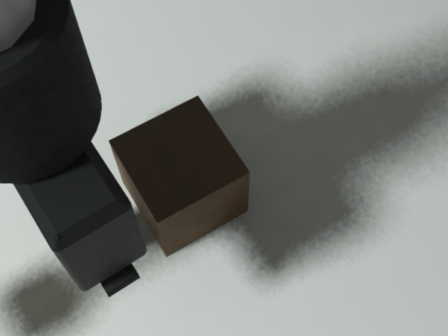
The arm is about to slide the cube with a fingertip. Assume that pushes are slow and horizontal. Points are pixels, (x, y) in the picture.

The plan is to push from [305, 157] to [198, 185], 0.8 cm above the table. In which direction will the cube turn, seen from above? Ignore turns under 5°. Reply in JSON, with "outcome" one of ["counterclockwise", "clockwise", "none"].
{"outcome": "none"}

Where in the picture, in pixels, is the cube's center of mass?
[182, 177]

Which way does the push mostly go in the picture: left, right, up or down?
left
